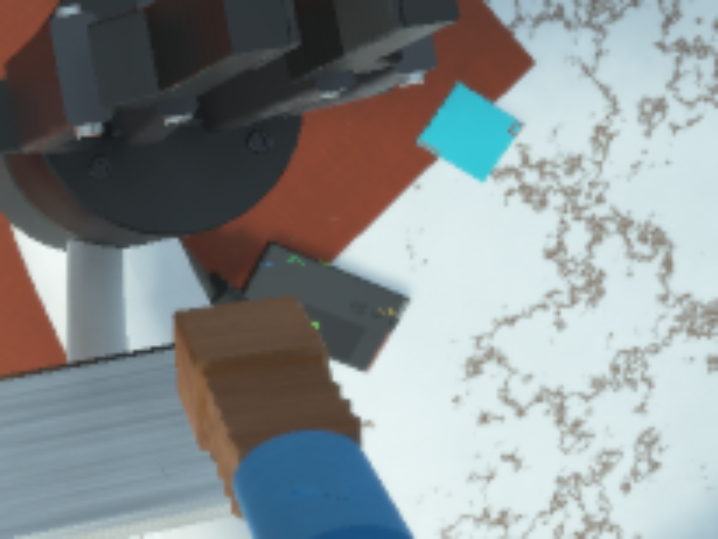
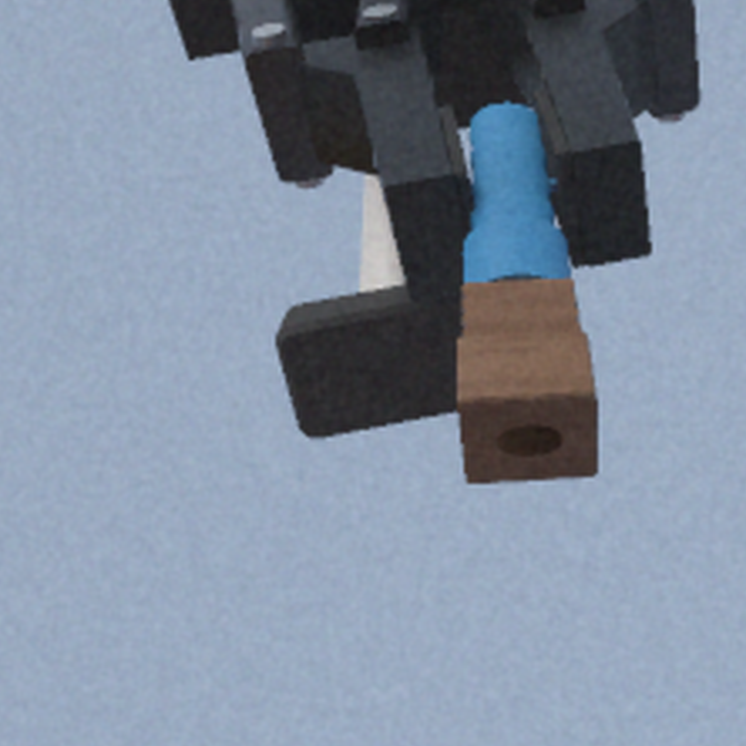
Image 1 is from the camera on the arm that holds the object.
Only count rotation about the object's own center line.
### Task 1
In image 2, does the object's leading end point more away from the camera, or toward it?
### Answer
toward
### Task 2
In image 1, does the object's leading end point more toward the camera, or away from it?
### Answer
away
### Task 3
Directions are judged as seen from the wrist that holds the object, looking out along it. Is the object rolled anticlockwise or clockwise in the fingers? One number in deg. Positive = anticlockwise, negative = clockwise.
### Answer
+6
